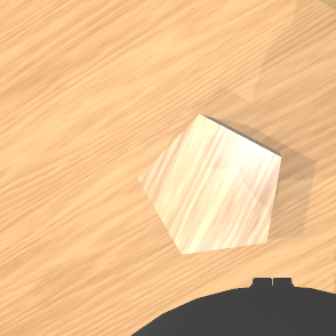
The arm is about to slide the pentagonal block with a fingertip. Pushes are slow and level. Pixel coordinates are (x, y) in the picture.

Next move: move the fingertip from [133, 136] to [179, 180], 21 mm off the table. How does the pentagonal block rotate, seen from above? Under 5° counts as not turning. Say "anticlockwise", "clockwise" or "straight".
anticlockwise
